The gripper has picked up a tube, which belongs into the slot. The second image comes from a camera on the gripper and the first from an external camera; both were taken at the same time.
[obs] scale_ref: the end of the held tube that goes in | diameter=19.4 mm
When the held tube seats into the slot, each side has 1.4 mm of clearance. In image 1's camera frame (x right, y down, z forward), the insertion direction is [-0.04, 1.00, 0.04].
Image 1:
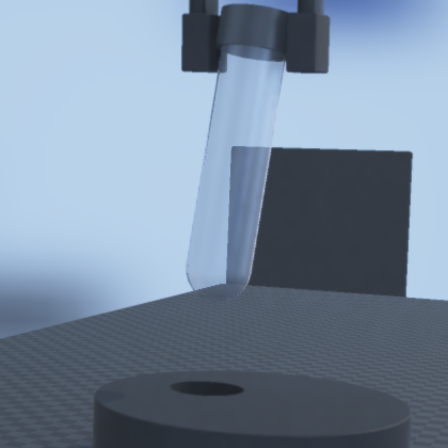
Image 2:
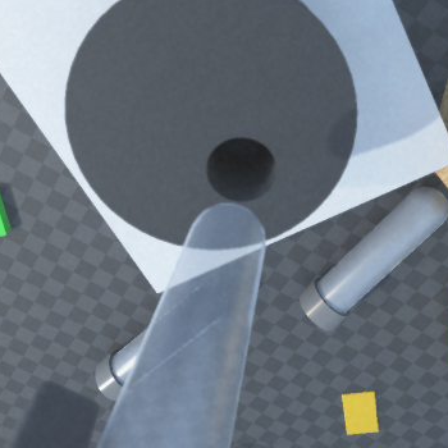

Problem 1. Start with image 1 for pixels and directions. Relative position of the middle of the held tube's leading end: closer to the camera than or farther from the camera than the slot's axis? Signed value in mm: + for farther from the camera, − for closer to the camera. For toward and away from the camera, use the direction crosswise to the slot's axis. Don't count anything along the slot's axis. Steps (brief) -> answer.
Image 1: tip at (213, 301), slot at (206, 388)
Image 2: tip at (233, 221), slot at (241, 170)
Let g be the gap along the axis, d the offset away from image 1's camera, and s the offset to the right in image 1
s ≈ 1.0 mm
In image 1 it looks 25.6 mm out along the axis: 0.98 g + 0.19 d = 25.6
In image 2 it looks 13.7 mm out along the axis: 0.42 g + 0.89 d - 0.18 s = 13.7
Solving: g = 25.4 mm, d = 3.6 mm
Answer: 3.6
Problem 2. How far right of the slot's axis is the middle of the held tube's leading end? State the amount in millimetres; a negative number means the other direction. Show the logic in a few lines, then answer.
Tip at (213, 301), slot at (206, 388)
Gap along the axis ≈ 25.3 mm
Pushed straight in, it lands at (209, 386)
Its miss has a component of 3.3 px right
Scale that way ≈ 3.39 px/mm
Offset = 3.3 / 3.39 = 1.0 mm
Answer: 1.0
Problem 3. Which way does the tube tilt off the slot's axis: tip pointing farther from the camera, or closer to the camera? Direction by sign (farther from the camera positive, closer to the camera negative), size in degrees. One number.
-4
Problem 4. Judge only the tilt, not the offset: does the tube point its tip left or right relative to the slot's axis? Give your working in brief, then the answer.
Tip at (213, 301)
50 mm back along its center line: (240, 134)
If it were straight, that would be at (220, 131)
The difference has a component of 20.6 px right
At about 3.38 px/mm, that's 20.6 / 3.38 = 6.1 mm
Its rear end leans asin(6.1 / 50) = 7° that way, so its tip points left
Answer: Left
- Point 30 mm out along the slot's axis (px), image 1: (210, 286)
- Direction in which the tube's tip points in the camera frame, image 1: [-0.16, 0.99, -0.03]
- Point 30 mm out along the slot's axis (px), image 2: (239, 219)
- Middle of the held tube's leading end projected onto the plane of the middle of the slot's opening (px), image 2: (235, 180)
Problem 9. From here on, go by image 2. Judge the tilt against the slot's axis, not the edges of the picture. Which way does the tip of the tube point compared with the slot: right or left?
Right
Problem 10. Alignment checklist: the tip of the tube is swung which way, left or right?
right
